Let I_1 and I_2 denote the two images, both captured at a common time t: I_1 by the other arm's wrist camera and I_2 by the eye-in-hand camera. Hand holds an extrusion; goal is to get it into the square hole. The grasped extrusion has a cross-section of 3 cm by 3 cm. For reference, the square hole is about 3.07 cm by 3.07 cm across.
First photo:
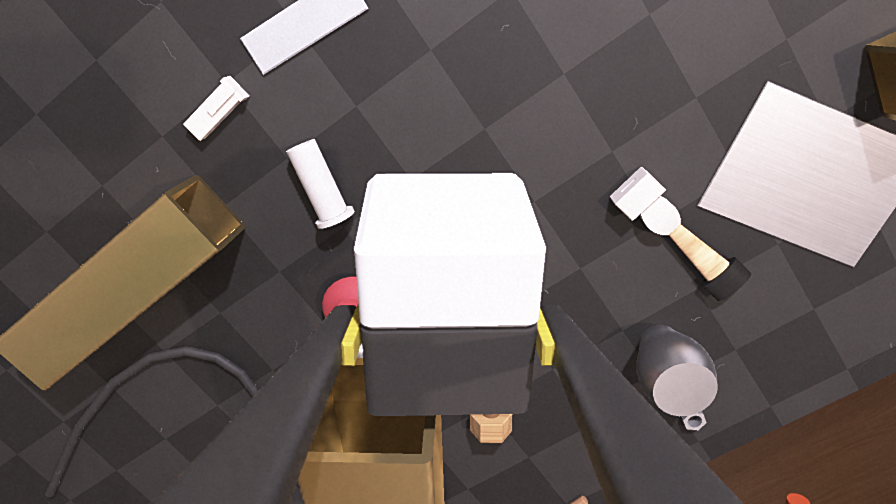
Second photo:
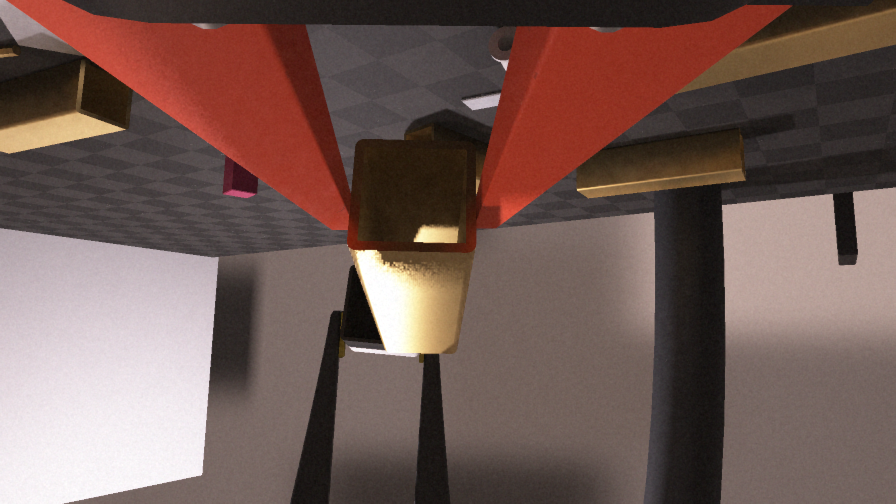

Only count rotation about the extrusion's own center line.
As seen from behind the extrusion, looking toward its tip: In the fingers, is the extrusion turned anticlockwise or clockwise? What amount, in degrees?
2.8 degrees clockwise
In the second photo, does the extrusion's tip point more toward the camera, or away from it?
away
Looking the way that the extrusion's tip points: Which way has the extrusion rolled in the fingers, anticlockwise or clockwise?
clockwise
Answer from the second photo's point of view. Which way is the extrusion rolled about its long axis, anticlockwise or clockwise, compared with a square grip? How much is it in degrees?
2.8 degrees clockwise
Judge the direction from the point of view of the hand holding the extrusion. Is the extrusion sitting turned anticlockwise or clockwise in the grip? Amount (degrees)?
2.8 degrees clockwise
